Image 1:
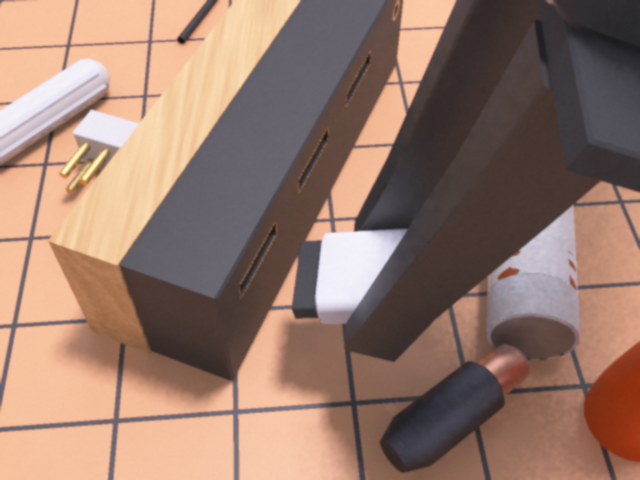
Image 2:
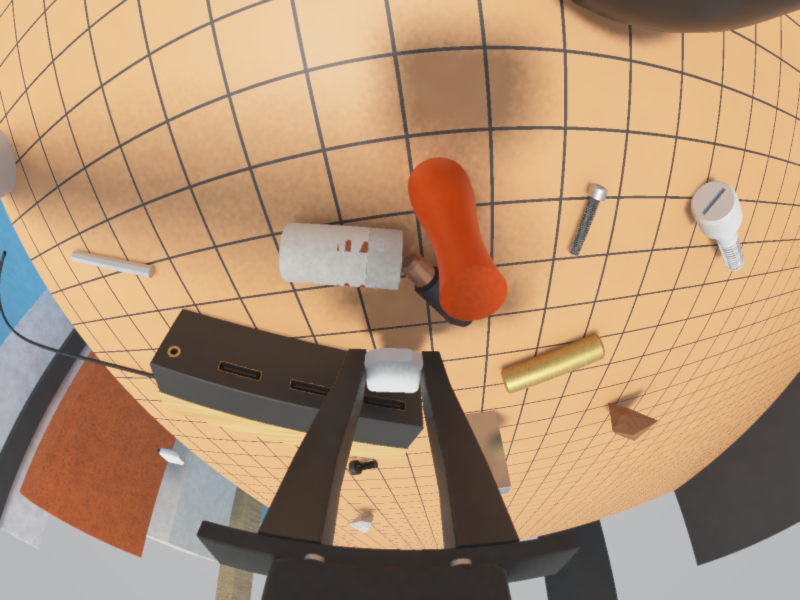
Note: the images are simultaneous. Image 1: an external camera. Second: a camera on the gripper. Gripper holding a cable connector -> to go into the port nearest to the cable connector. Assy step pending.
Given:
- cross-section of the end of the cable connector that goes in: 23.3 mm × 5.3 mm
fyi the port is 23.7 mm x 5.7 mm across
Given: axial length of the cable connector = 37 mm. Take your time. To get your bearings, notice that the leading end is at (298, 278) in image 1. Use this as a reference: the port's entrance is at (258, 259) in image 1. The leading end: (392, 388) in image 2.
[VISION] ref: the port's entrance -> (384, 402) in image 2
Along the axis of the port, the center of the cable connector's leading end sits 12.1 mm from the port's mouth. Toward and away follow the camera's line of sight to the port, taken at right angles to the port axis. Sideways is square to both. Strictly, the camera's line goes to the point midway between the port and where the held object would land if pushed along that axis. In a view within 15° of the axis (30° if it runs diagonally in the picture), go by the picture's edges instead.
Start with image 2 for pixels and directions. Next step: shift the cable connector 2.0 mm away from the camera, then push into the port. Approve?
Not yet. That move goes the wrong way. Tilt the cable connector's tail end 10° right and 18° away from the camera, pivoting on its leading end. Shift the cable connector 2.0 mm towards the camera. Then guide it straight in.
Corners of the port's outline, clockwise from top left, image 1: (275, 221), (276, 233), (240, 298), (239, 286)
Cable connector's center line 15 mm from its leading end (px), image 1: (352, 276)
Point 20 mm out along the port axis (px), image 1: (326, 281)
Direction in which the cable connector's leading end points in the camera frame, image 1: [-0.98, 0.05, 0.21]
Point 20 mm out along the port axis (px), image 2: (395, 382)
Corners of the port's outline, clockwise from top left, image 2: (364, 394), (404, 402), (405, 410), (363, 403)
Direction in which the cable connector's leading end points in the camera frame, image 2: [-0.04, 0.63, 0.77]
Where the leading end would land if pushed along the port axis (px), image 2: (386, 400)
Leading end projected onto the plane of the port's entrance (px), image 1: (257, 265)
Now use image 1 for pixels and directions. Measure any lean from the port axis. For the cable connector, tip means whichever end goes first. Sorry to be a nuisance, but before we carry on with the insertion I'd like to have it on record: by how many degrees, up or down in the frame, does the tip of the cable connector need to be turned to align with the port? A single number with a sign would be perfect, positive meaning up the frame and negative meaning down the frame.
+20°
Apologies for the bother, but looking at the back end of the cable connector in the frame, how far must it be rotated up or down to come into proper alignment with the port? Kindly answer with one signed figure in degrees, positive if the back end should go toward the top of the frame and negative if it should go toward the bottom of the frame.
-20°
